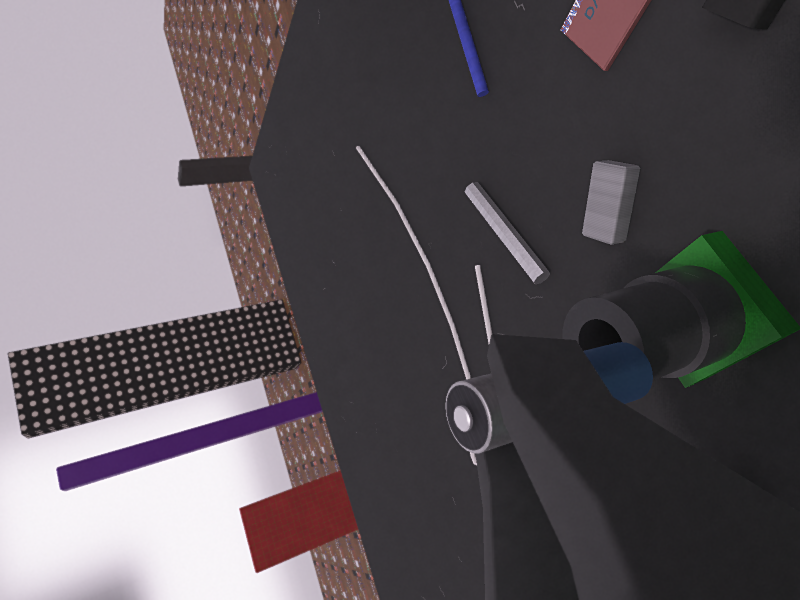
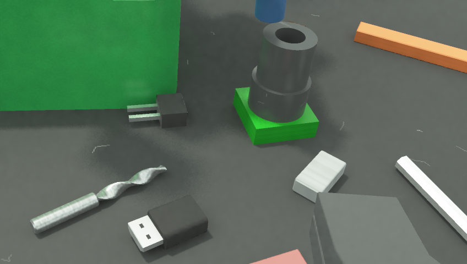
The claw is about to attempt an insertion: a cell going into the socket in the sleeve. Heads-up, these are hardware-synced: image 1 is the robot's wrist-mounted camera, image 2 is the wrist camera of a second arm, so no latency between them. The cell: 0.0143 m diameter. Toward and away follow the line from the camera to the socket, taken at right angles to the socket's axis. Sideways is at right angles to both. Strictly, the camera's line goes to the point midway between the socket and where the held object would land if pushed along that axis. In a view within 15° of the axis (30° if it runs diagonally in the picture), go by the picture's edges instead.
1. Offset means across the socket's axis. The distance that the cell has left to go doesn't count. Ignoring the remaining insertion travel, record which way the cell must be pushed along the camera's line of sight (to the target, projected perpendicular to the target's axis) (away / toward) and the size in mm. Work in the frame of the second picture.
Toward, 5.1 mm

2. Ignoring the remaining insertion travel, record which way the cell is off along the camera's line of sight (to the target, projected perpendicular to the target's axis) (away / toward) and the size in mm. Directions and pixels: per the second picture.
Away, 5.1 mm

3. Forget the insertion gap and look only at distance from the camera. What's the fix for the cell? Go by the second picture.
Move it toward the camera.

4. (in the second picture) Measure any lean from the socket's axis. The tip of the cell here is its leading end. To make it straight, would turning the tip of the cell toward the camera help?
Yes

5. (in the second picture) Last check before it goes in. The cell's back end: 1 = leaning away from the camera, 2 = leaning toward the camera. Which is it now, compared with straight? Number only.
2

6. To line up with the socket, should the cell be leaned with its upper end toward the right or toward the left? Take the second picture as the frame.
Its upper end should be leaned toward the right.

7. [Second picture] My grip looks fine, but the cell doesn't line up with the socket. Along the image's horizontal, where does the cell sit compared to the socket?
To the left of it.
